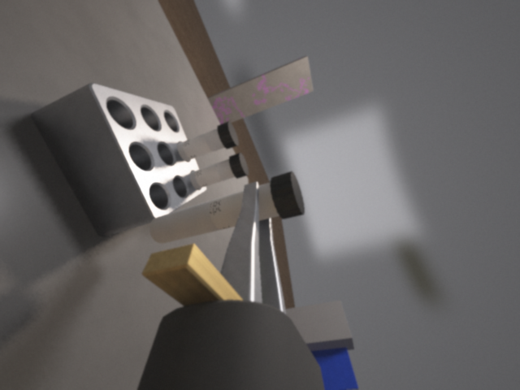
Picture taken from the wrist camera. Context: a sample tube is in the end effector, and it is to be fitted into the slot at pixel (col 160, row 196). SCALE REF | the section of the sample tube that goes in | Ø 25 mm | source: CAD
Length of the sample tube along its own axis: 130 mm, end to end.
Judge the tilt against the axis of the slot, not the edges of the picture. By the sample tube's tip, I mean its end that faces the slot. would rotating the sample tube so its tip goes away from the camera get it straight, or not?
no
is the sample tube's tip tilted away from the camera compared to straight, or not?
yes
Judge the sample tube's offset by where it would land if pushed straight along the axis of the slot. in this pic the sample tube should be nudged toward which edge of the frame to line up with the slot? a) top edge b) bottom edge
a
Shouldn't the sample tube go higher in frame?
Yes
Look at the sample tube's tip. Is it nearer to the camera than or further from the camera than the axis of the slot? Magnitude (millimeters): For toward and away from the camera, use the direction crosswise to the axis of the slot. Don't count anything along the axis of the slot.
Nearer, 16.6 mm
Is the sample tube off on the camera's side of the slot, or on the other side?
the camera's side
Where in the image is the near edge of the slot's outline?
[151, 197]
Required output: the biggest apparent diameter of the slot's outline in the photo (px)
27 px
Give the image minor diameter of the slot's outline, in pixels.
17 px
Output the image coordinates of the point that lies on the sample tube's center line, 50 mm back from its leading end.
[204, 218]
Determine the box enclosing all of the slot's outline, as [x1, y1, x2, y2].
[150, 183, 169, 208]
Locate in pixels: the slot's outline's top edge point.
[156, 183]
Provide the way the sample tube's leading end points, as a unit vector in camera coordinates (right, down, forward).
[-0.90, 0.26, 0.34]
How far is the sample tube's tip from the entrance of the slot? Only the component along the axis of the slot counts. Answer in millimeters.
1.8 mm
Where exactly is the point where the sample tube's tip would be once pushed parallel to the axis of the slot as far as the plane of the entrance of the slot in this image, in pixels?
[159, 230]
